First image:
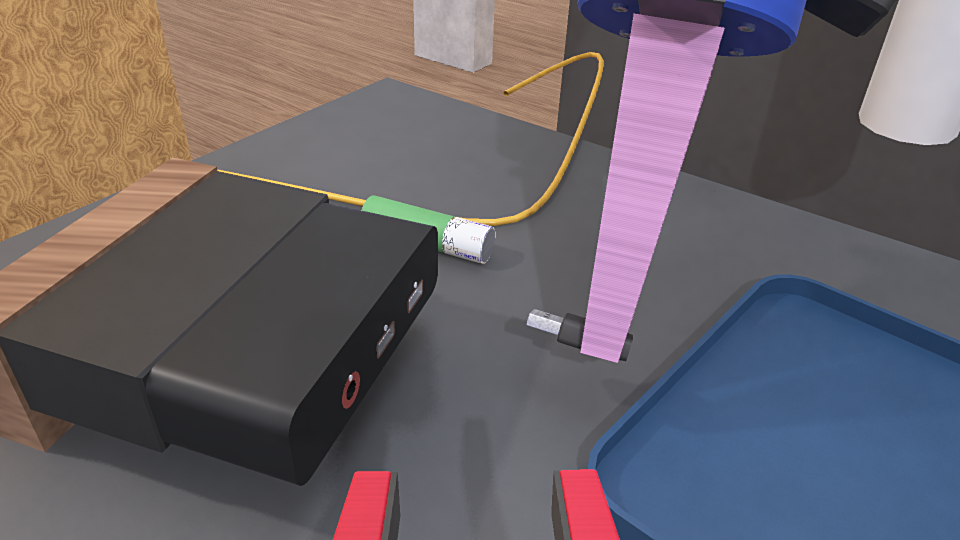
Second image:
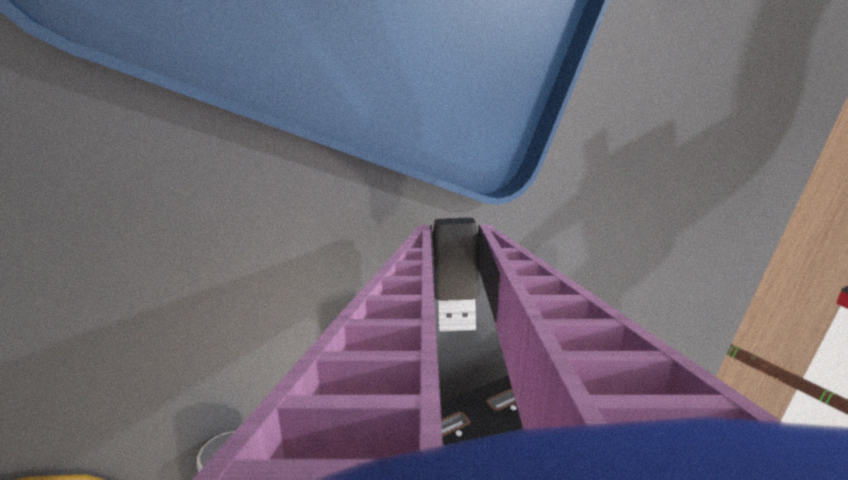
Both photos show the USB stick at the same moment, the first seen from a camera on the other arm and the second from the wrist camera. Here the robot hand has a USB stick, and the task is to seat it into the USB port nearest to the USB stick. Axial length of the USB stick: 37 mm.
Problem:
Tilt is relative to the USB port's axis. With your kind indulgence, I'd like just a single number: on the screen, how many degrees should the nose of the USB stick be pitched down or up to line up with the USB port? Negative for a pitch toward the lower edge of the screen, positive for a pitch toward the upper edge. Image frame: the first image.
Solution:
-4°

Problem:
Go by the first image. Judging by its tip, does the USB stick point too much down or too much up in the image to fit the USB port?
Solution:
up
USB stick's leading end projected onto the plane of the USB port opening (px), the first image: [416, 289]

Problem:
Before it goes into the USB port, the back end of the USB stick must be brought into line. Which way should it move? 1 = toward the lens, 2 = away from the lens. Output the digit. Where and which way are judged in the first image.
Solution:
1

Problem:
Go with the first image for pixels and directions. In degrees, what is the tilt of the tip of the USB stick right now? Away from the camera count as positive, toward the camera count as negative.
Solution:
-4°
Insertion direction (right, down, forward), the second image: [-0.01, 0.93, 0.36]
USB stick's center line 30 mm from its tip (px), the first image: [610, 342]
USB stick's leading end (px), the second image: [456, 327]
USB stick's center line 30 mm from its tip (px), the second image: [455, 242]

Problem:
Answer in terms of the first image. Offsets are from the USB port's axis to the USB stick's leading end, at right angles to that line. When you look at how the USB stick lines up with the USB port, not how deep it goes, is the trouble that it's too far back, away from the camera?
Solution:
No

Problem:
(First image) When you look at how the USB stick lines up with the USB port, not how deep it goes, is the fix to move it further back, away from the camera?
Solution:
Yes
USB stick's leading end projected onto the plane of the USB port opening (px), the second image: [451, 429]

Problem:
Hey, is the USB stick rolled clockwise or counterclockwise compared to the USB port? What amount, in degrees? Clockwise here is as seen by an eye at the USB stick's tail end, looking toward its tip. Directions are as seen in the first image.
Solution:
Clockwise, 30 degrees
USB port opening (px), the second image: [450, 423]
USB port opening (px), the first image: [415, 296]
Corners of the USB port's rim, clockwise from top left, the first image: [421, 281], [421, 292], [408, 311], [408, 300]
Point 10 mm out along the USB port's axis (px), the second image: [451, 403]
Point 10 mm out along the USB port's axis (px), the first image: [440, 302]
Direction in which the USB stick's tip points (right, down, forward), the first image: [-0.94, -0.29, 0.18]
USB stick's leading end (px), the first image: [530, 316]
